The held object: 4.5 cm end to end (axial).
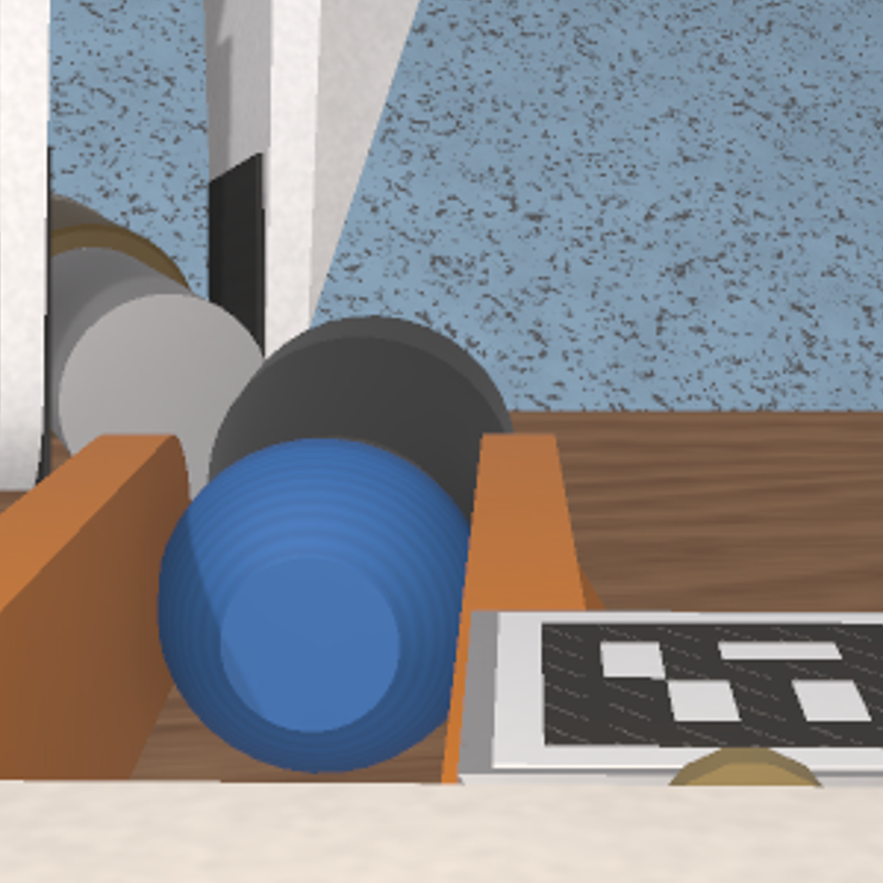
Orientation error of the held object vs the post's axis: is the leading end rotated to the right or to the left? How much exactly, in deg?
21° right

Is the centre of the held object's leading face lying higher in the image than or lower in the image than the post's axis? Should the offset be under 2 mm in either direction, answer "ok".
lower
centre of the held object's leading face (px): (372, 457)
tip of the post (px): (166, 400)
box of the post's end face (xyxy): [59, 294, 269, 504]
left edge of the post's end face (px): (58, 406)
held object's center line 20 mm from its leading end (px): (349, 525)
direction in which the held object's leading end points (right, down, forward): [0.04, -0.14, 0.99]
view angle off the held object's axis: 13°

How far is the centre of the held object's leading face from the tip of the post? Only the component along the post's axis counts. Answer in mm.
Hard to tell from nearly end-on: roughly 1 to 18 mm. A side view would help.
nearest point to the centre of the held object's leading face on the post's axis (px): (204, 433)
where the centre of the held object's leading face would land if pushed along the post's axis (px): (321, 422)
